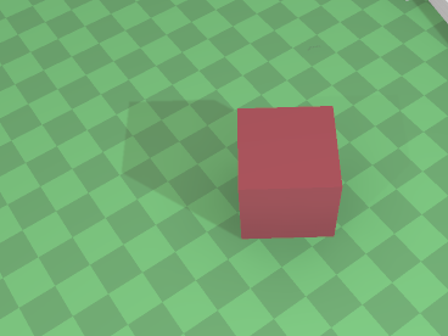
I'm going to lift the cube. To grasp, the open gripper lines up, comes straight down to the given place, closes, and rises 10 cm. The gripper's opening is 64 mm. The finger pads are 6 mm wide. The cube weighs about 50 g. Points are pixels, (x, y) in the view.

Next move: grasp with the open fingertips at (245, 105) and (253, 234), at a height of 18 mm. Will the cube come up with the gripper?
Yes
